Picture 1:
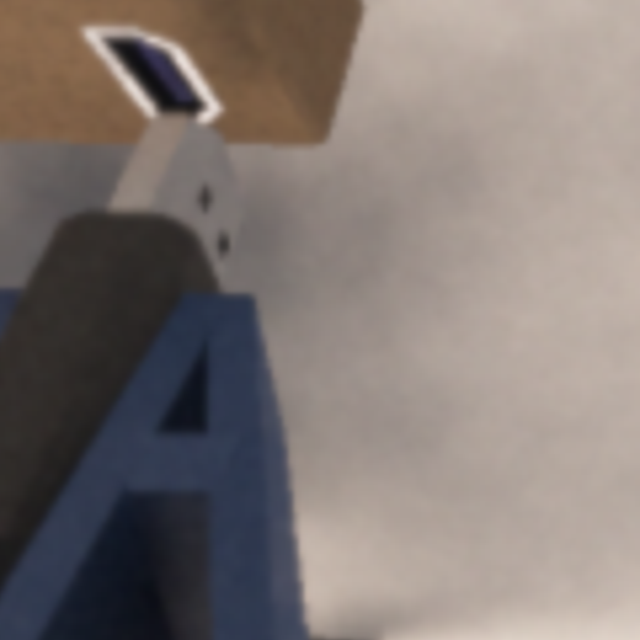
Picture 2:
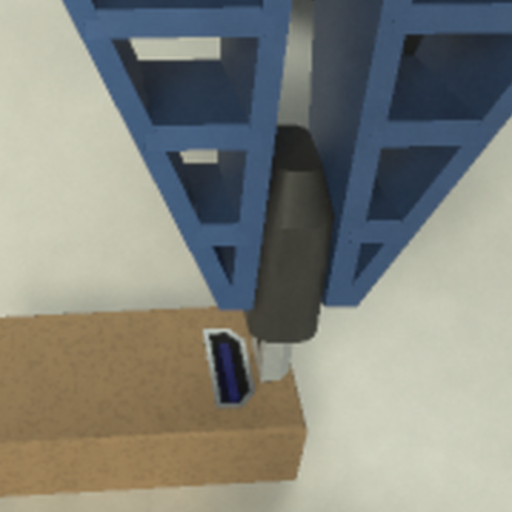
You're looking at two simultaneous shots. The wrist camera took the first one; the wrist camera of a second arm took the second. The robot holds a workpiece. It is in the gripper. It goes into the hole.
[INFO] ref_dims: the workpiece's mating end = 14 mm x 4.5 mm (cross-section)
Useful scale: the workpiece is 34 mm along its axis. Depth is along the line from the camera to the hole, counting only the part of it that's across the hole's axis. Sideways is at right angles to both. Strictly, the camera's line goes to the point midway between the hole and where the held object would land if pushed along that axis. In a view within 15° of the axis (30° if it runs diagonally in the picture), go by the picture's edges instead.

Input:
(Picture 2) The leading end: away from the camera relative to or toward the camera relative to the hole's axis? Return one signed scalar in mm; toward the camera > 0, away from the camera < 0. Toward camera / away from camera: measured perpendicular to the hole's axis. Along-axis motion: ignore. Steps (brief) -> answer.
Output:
Picture 2: leading end at (268, 351), hole at (229, 366)
Picture 1: leading end at (206, 168), hole at (160, 78)
Let g be the gap along the axis, d the offset away from picture 2's camera, and s the offset to the right in picture 2
s ≈ 5.4 mm
In picture 2 it looks 3.1 mm out along the axis: 0.65 g + 0.76 d - 0.02 s = 3.1
In picture 1 it looks 5.4 mm out along the axis: 0.92 g - 0.38 d - 0.08 s = 5.4
Solving: g = 6.0 mm, d = -0.9 mm
Final answer: +0.9

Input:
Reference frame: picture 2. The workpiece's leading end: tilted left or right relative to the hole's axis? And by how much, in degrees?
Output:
Right, 2 deg

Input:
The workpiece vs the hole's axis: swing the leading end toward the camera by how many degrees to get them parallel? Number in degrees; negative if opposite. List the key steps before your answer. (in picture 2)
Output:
If it were straight, the workpiece would be seen about 42° from end-on
It's seen about 51° from end-on
Its back end leans 51 - 42 = 9° away from the camera, so its leading end points toward the camera
Final answer: -9

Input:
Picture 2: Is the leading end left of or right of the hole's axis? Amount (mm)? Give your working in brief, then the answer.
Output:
Leading end at (268, 351), hole at (229, 366)
Gap along the axis ≈ 6.0 mm
Pushed straight in, it lands at (263, 376)
Its miss has a component of 35.3 px right
Scale that way ≈ 6.56 px/mm
Offset = 35.3 / 6.56 = 5.4 mm
Final answer: Right, 5.4 mm
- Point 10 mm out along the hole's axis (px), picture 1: (109, 208)
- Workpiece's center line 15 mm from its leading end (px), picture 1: (118, 373)
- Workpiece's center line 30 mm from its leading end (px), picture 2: (289, 174)
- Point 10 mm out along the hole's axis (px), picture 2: (235, 323)
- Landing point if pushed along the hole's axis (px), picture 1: (232, 93)
